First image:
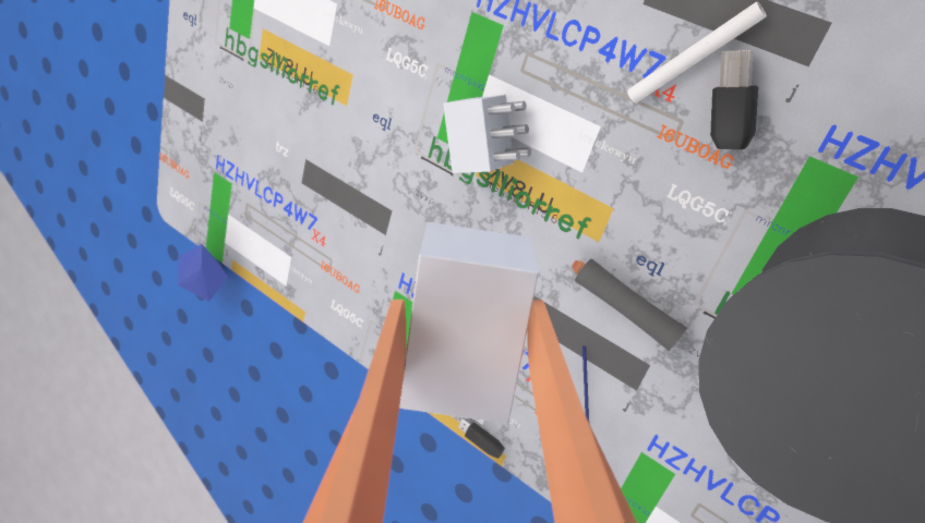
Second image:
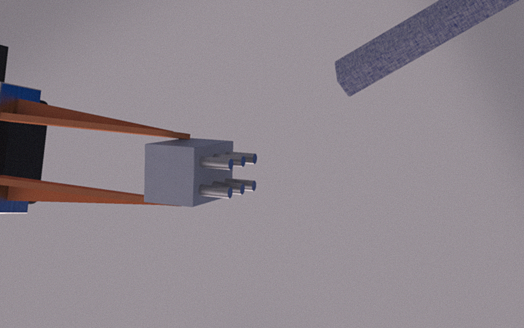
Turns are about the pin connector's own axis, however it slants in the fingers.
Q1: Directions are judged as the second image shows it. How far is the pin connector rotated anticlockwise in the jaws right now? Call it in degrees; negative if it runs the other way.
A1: +8

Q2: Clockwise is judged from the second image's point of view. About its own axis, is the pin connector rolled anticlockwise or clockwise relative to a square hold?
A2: Anticlockwise

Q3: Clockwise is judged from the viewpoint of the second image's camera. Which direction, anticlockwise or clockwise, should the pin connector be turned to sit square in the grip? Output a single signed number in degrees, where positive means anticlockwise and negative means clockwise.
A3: -8
